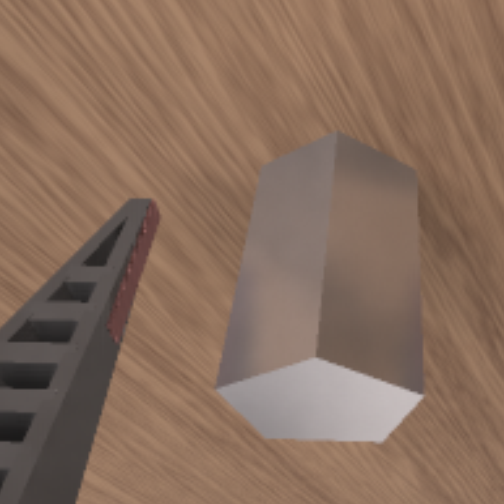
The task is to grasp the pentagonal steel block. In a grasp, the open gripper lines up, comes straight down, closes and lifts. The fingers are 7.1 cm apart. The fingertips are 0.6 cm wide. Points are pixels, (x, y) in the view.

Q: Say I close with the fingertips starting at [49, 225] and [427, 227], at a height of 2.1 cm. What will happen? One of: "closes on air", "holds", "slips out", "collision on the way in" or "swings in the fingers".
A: slips out
